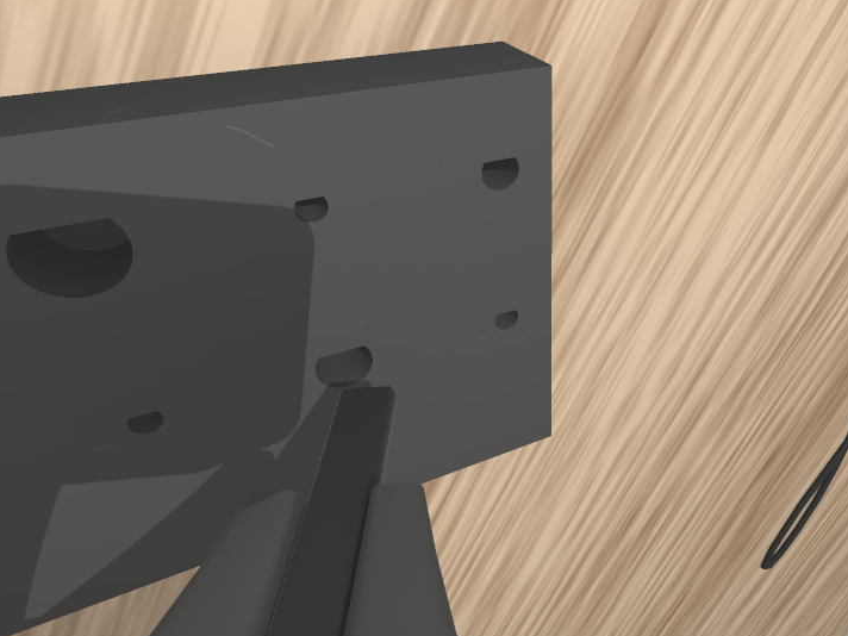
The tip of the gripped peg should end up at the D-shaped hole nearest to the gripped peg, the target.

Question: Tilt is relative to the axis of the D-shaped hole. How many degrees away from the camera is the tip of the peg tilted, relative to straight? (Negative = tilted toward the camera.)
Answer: 2.9°
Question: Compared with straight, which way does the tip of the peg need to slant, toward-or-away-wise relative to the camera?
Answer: Toward the camera
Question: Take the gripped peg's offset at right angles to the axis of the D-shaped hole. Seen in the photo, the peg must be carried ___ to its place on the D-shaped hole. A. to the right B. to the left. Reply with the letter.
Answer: B
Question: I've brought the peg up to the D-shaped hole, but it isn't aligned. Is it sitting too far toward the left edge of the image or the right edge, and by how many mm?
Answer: The right edge, 2.2 mm
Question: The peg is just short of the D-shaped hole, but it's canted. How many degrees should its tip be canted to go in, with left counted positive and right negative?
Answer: +21.0°
